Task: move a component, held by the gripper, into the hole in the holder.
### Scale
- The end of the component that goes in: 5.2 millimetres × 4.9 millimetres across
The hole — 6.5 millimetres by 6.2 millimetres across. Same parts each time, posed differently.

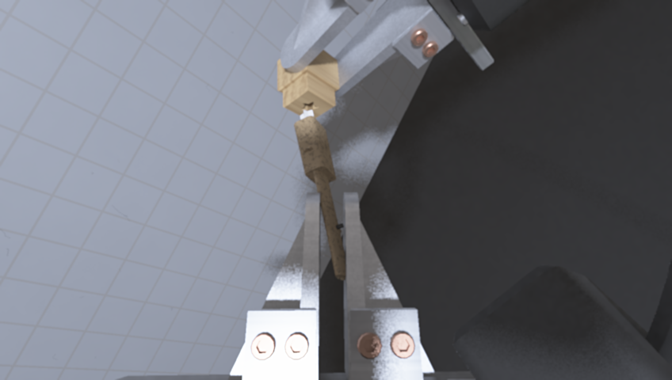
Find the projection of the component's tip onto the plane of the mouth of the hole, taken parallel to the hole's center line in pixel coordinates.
[306, 99]
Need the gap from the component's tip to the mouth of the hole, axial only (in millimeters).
6.3

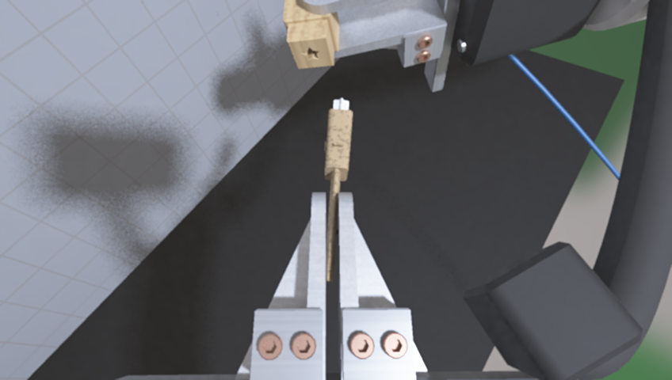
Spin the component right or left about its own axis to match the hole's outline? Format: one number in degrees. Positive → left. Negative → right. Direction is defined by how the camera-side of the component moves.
12.0
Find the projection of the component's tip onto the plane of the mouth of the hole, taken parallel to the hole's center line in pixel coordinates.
[341, 58]
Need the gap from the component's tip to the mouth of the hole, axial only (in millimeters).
19.3

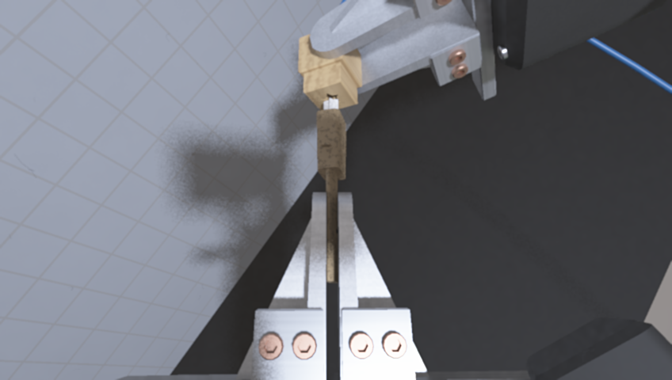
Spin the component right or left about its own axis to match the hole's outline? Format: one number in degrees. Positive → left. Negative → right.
10.7
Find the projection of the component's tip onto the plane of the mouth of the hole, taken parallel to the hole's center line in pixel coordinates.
[331, 98]
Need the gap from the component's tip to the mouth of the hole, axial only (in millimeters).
1.4

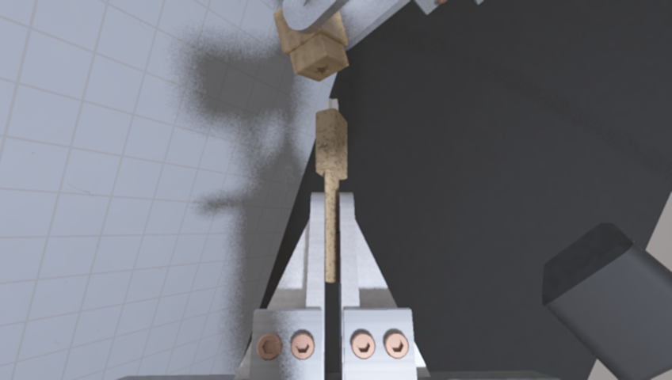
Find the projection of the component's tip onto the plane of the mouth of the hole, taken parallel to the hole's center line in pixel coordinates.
[322, 68]
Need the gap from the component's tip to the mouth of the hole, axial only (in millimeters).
12.7

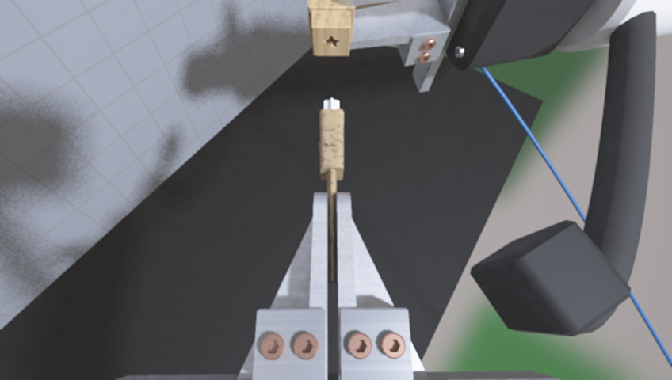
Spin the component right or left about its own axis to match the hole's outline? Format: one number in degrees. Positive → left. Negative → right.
0.0
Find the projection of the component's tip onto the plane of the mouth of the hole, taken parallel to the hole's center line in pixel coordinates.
[331, 42]
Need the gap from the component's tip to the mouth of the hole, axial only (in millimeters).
26.6

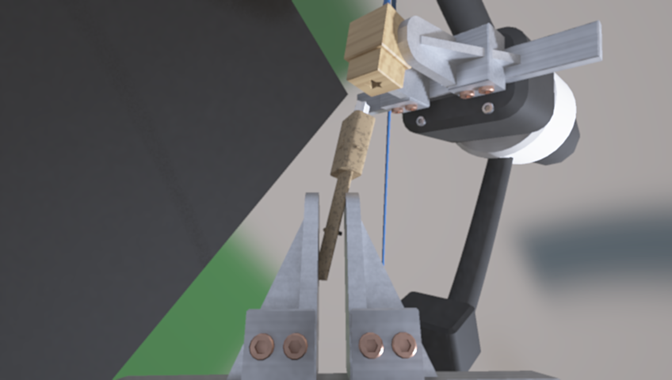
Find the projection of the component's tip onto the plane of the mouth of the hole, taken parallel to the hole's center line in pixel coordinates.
[365, 82]
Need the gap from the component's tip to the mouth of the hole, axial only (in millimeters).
8.6

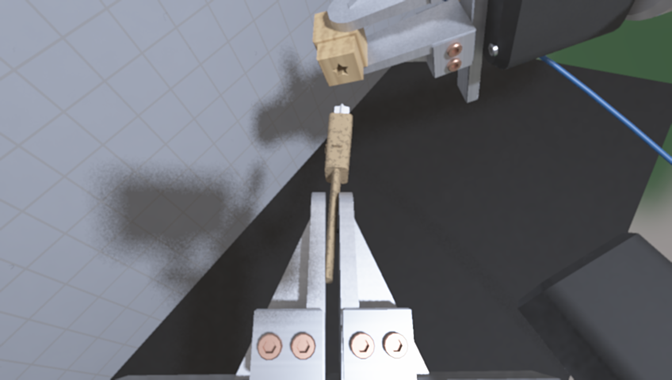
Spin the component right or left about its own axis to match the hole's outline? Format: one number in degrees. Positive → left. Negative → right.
15.8
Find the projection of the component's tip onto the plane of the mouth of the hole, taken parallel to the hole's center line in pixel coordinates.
[342, 74]
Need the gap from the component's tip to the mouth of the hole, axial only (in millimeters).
16.6

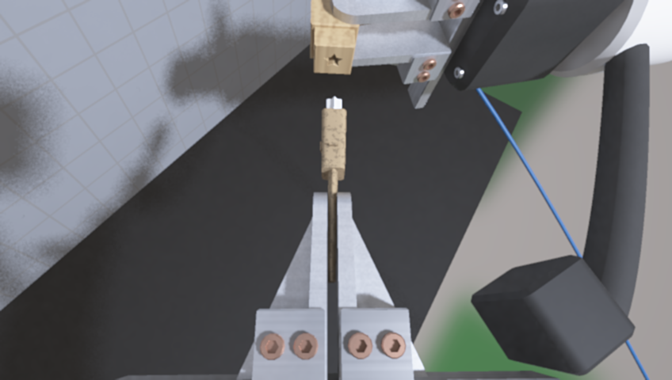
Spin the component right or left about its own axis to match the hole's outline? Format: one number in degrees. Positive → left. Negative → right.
-3.6
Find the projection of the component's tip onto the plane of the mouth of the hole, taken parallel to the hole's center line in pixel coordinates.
[333, 60]
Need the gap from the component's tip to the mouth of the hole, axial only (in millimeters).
17.5
